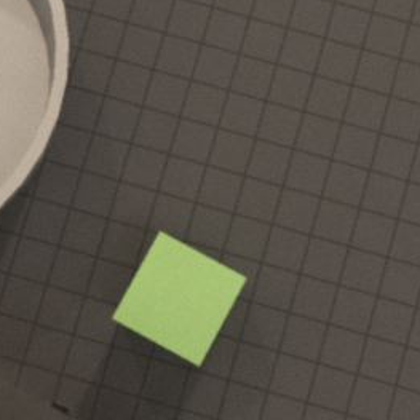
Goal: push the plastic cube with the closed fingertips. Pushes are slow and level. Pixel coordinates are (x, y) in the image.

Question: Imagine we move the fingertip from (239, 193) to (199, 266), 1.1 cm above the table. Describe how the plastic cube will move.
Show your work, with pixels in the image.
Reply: In the image, it goes mostly down.
The center of mass is at (181, 298).
The push's line passes through the center of mass.
Pushing down, through the center of mass, slides it with almost no turn.
Answer: It slides along with almost no turn.
